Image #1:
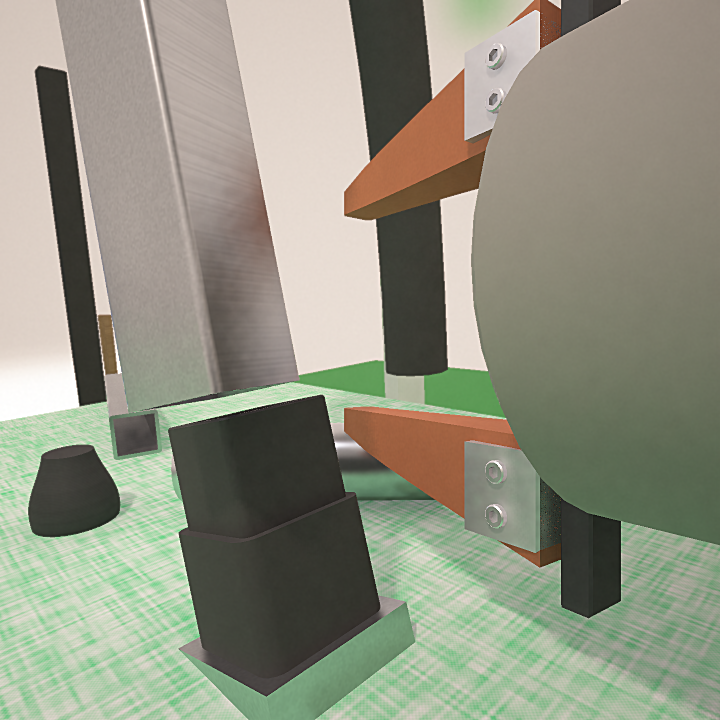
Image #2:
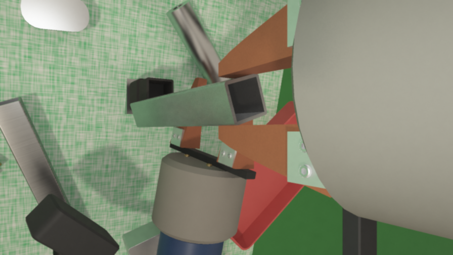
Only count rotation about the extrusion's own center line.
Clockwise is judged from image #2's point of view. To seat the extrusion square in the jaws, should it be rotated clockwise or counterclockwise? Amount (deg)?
17° clockwise
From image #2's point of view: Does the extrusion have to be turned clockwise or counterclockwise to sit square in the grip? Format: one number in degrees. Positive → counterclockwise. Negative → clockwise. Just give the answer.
-17
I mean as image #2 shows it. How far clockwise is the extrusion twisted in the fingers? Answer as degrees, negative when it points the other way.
-17
